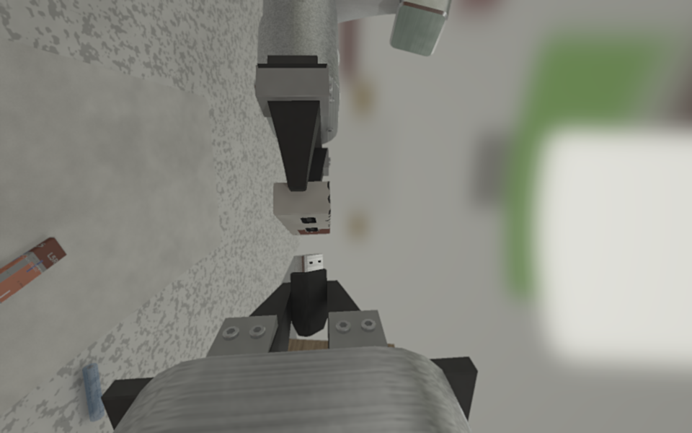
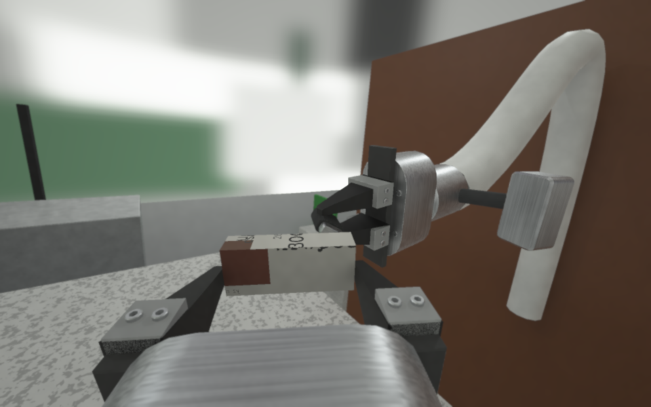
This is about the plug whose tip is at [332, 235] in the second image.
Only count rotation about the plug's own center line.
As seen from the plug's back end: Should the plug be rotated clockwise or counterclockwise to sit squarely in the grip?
Clockwise

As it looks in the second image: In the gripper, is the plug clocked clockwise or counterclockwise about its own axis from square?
Clockwise

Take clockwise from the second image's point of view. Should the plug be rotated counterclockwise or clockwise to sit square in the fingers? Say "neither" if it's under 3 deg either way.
Counterclockwise
